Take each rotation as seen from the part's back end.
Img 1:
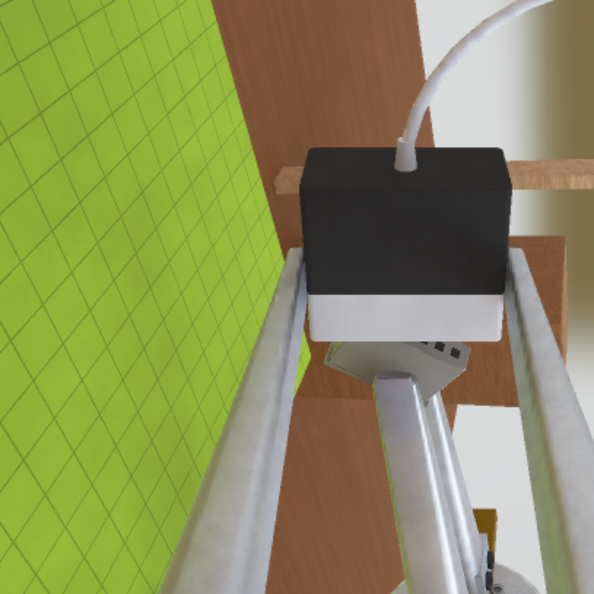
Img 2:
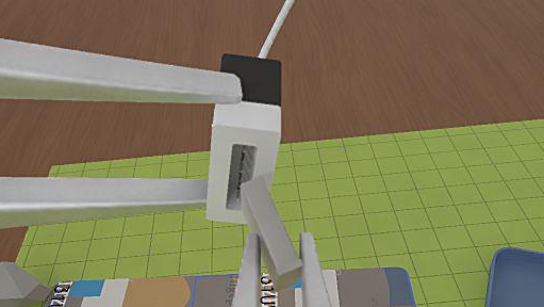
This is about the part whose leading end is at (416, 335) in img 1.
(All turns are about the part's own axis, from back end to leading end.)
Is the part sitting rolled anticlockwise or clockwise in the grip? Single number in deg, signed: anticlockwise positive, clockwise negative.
-3
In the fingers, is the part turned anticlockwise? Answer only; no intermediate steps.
no
